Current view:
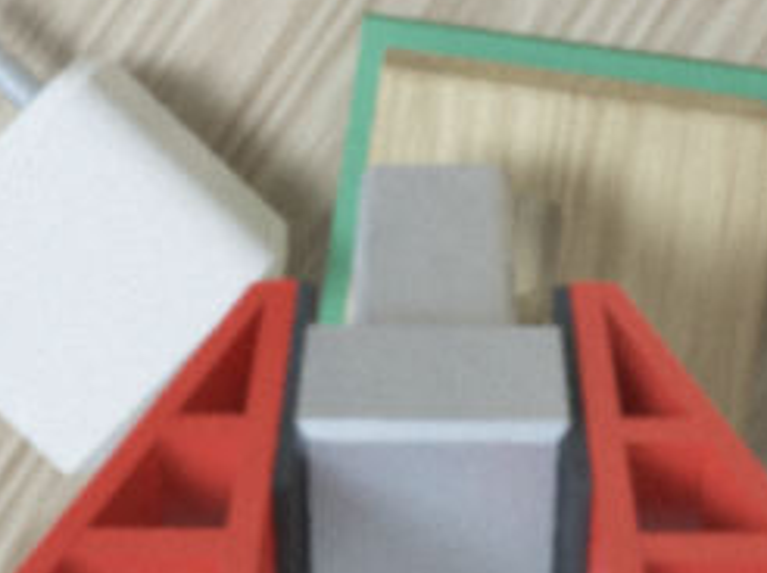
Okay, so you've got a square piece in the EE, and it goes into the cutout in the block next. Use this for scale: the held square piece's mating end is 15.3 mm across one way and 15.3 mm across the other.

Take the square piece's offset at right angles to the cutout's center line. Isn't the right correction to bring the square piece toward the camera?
No

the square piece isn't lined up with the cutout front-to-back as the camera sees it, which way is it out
forward, toward the camera

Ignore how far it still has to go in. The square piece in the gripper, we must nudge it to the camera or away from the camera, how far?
Away from the camera, 8 mm.

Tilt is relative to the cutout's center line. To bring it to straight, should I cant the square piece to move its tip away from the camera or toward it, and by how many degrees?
Tip away from the camera, 20°

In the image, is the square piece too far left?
Yes

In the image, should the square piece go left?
No

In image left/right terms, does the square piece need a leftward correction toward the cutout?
No

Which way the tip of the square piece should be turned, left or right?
It should be turned to the left.

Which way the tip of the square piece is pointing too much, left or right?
It points too much to the right.

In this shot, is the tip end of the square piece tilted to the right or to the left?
It's tilted to the right.

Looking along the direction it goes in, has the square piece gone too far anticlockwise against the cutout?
Yes

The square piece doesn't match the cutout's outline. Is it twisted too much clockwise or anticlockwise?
anticlockwise
